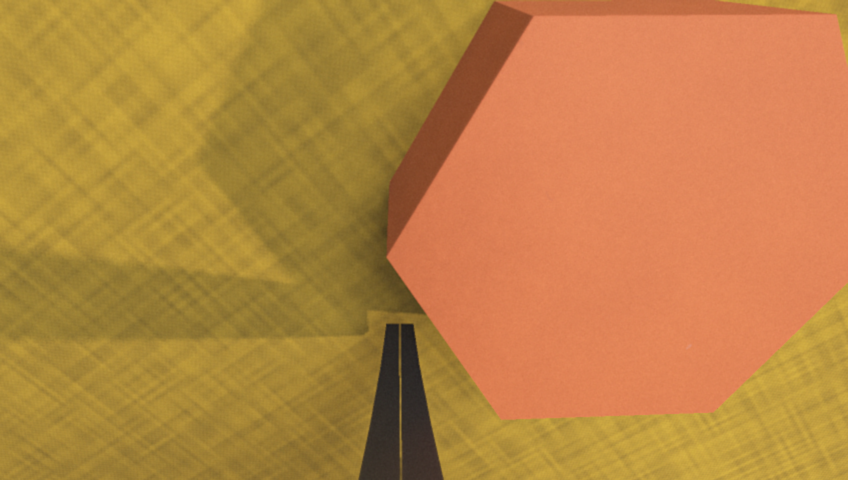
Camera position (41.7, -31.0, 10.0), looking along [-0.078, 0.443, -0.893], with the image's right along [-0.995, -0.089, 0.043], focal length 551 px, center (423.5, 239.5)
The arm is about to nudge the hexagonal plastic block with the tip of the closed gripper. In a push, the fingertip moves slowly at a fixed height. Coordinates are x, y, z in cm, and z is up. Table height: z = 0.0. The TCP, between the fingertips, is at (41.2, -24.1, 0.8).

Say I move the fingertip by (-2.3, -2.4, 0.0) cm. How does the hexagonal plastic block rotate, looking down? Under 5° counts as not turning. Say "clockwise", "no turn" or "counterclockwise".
no turn
